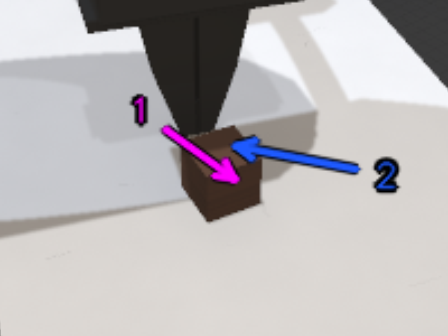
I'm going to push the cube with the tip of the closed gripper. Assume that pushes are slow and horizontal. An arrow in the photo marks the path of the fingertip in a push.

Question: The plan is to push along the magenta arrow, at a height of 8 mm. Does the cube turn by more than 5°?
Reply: Yes
